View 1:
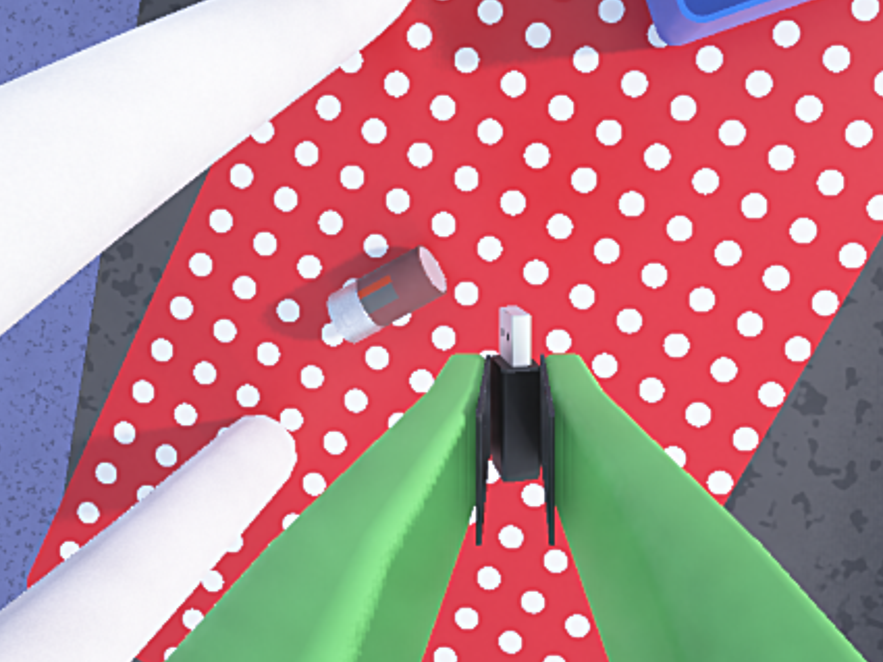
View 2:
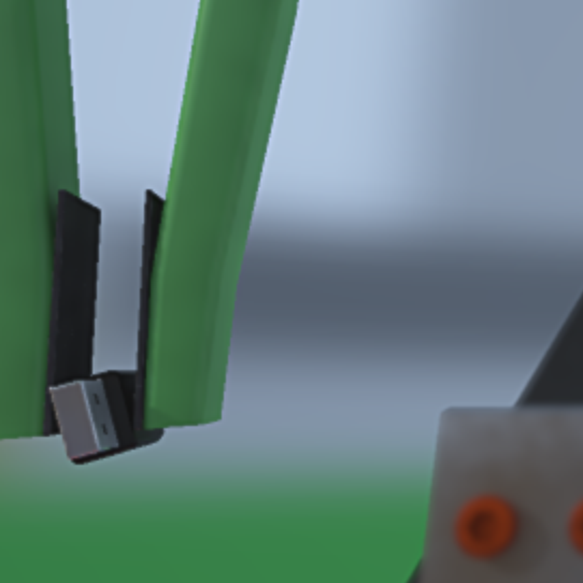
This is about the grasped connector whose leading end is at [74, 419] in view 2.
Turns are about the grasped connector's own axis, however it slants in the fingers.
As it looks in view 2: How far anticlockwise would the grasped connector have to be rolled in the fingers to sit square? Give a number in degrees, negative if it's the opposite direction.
-15
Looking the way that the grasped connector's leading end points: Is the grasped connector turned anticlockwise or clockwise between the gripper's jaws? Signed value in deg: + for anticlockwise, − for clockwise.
-15
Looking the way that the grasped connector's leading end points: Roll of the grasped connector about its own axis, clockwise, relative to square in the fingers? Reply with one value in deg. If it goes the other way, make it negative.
15
